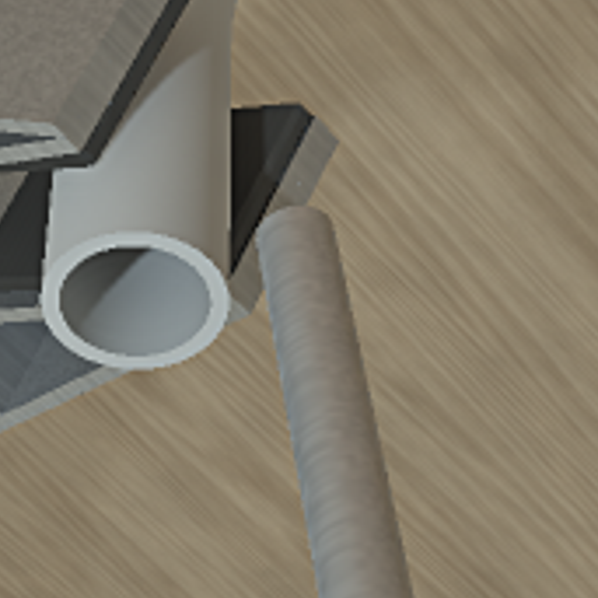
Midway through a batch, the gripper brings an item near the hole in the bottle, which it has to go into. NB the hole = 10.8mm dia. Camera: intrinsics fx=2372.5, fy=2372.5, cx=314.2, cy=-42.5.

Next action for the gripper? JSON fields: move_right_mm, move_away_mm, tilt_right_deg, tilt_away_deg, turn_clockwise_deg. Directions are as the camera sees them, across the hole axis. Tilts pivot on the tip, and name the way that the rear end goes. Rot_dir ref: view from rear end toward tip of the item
{"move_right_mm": -11.2, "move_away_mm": 7.0, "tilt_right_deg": -7, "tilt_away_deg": 0, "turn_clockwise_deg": 0}
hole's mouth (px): [135, 302]
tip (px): [295, 235]
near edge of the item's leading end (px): [296, 205]
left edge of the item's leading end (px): [256, 237]
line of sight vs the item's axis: 42.9°
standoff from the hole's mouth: 0.5 mm
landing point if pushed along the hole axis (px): [295, 230]
